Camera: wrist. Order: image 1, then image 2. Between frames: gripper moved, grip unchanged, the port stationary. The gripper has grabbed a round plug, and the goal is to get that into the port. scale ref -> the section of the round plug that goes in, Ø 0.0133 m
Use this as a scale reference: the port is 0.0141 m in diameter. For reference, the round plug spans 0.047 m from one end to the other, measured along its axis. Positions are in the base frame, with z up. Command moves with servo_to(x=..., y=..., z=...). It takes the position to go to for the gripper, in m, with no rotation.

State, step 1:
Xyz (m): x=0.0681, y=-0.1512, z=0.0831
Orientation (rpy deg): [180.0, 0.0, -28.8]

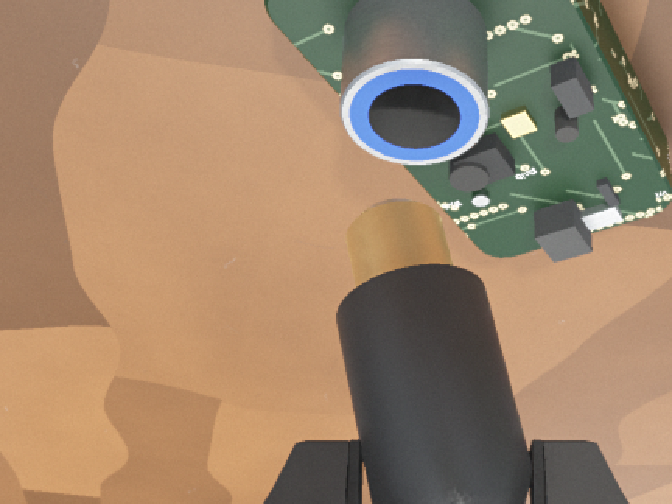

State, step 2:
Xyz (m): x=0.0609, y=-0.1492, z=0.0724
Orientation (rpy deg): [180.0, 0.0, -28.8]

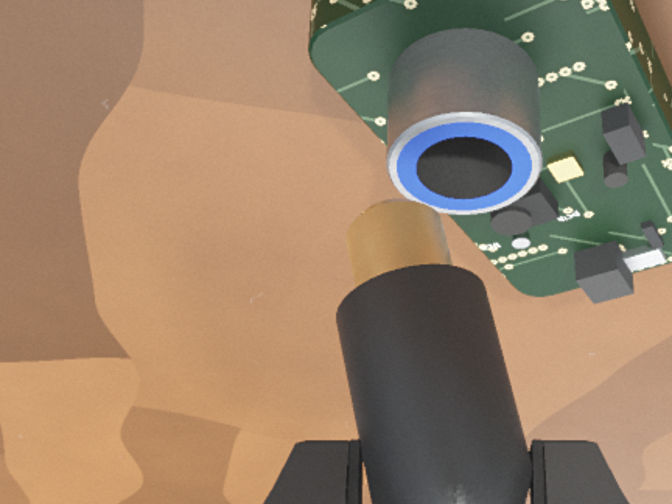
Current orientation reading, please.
[180.0, 0.0, -28.8]
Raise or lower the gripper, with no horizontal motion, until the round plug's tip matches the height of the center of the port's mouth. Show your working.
Now at x=0.0609, y=-0.1492, z=0.0724
Move by x=0.0000, y=0.0000, z=-0.0111
x: 0.0609 + 0.0000 = 0.0609
y: -0.1492 + 0.0000 = -0.1492
z: 0.0724 - 0.0111 = 0.0613
So: servo_to(x=0.0609, y=-0.1492, z=0.0613)
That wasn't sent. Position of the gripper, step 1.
x=0.0681, y=-0.1512, z=0.0831
